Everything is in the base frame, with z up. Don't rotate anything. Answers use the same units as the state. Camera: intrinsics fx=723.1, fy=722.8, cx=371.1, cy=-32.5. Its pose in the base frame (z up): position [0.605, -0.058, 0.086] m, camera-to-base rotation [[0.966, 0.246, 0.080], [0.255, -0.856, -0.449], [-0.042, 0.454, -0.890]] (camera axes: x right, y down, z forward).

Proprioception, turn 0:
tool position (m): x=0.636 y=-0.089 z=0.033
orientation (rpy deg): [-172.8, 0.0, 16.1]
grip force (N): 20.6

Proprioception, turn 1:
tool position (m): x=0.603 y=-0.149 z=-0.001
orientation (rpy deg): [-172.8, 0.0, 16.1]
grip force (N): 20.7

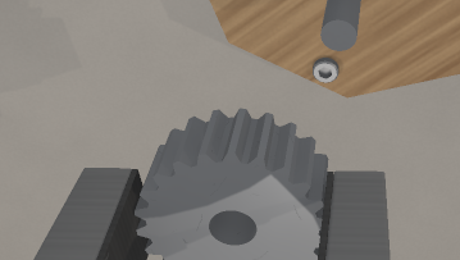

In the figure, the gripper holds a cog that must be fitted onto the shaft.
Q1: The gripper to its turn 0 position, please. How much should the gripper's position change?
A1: x=0.033 y=0.060 z=0.034
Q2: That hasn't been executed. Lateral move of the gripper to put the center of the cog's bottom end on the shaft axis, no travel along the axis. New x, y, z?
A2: x=0.614 y=-0.134 z=-0.001
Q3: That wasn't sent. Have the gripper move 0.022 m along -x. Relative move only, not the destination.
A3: x=-0.022 y=0.000 z=0.000
